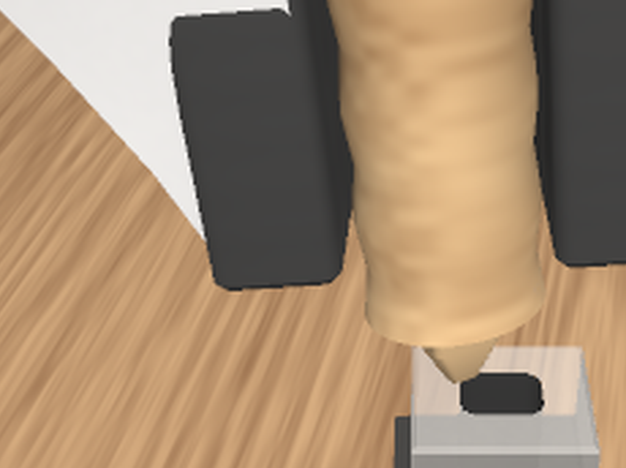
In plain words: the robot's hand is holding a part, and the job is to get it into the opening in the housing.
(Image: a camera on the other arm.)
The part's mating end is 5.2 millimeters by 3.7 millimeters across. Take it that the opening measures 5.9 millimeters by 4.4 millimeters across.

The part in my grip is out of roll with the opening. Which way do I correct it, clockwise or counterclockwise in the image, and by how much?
Clockwise, by 30°.

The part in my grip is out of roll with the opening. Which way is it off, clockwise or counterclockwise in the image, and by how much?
Counterclockwise, by 30°.

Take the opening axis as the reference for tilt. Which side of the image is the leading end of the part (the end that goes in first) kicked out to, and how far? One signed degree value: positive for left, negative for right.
-5°

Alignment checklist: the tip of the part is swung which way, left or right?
right

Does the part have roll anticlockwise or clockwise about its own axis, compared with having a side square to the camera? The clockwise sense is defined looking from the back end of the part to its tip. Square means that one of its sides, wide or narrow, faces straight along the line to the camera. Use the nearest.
anticlockwise

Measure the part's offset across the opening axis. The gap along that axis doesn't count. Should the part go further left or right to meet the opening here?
right

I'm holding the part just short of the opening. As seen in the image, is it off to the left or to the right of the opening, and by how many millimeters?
To the left, 3 mm

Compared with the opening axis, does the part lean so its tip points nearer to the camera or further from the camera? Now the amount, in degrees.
nearer, 7 degrees

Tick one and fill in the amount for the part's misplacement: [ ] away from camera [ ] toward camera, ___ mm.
Toward camera, 1 mm

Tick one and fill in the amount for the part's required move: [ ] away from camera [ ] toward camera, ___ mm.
Away from camera, 1 mm

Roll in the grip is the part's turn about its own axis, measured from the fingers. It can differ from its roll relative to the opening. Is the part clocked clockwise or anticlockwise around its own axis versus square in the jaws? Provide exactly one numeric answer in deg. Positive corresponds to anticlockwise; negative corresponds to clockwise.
+30

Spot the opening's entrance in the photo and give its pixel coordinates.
[501, 393]

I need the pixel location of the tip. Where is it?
[461, 375]

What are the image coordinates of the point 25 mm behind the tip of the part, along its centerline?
[433, 15]

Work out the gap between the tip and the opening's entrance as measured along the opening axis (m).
0.002 m

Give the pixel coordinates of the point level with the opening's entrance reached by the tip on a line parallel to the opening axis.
[460, 400]

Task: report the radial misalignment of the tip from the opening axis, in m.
0.003 m
